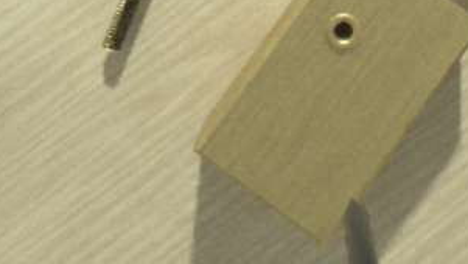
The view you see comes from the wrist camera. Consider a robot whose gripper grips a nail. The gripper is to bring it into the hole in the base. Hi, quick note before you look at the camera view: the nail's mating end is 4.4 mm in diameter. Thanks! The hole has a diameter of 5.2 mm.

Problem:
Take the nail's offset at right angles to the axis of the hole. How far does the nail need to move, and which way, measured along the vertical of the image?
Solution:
14.8 mm toward the top
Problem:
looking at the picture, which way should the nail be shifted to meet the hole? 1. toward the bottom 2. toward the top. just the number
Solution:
2
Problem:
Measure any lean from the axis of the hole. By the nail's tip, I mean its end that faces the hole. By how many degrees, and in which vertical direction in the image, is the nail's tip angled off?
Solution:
2.4° up
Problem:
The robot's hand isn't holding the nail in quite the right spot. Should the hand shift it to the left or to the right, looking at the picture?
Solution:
It should shift it to the right.
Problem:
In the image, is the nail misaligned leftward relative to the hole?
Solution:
Yes
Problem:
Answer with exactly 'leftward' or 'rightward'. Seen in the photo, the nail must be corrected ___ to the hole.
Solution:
rightward
